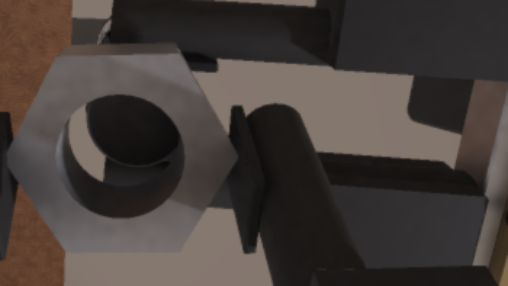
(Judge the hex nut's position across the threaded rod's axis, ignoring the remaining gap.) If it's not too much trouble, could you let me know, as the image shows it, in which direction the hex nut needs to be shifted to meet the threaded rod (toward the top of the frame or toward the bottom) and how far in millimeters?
Toward the top of the frame, 2.7 mm

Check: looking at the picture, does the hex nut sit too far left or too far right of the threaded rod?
Too far left

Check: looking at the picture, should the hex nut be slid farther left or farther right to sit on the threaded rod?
Farther right

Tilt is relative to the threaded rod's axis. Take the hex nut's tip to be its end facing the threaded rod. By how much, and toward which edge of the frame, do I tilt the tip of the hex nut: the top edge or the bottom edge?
2° toward the top edge

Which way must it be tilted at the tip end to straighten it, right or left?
left
